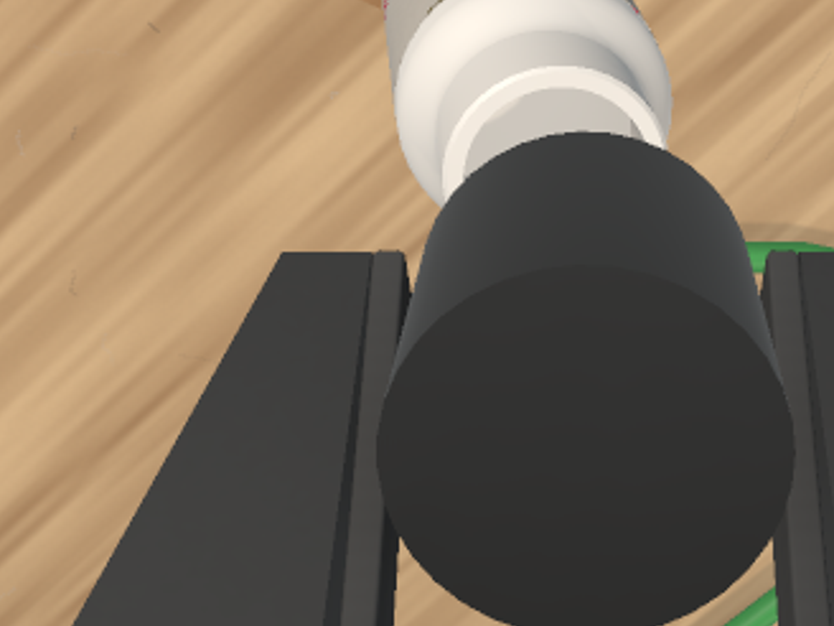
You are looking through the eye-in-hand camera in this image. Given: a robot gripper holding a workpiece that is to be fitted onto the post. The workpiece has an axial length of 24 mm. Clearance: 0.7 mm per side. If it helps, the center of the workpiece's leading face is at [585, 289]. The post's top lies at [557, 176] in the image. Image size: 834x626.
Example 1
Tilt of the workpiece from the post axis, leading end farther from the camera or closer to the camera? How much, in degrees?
farther, 7°
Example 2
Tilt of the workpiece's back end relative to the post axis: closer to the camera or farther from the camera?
closer
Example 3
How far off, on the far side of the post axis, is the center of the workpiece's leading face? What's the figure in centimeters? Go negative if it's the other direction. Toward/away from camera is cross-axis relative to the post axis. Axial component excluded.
-0.07
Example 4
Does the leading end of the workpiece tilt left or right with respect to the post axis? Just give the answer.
right
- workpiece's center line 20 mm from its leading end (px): [585, 425]
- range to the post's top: 12.8 cm
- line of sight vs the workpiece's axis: 22°
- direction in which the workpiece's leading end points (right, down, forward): [0.00, -0.34, 0.94]
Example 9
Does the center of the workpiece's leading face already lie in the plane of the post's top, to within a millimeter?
no
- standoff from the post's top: 2.08 cm
